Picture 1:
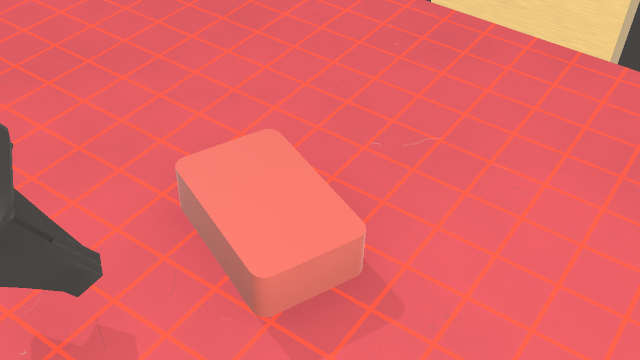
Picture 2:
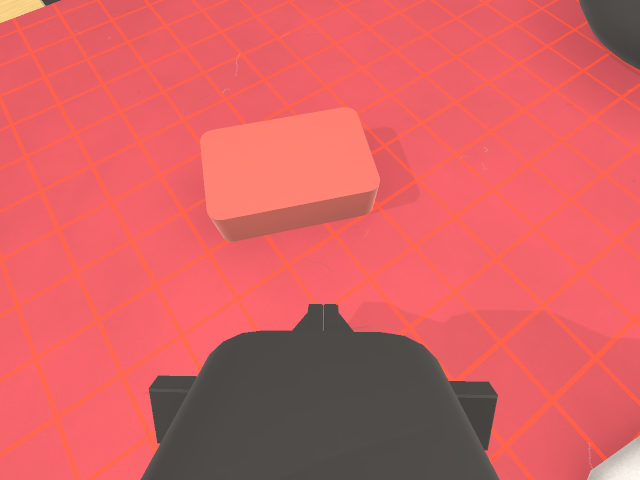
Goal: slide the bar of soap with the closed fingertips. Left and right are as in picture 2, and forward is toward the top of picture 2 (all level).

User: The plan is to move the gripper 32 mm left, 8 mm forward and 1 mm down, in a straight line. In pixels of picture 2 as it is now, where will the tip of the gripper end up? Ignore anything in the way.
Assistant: (246, 300)

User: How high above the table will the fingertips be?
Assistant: 18 mm

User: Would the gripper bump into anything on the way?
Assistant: No

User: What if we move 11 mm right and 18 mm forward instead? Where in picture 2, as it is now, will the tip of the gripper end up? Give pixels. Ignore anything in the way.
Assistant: (349, 277)

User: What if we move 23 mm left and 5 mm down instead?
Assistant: (268, 321)

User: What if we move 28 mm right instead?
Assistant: (391, 319)
